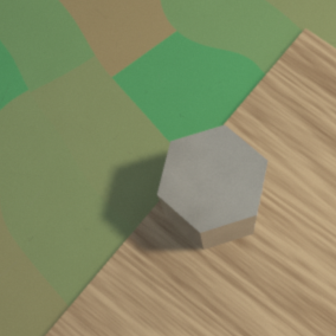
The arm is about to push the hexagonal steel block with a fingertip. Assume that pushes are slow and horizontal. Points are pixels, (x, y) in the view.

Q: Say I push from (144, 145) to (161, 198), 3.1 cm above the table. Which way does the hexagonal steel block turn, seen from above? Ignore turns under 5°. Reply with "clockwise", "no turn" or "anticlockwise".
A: anticlockwise
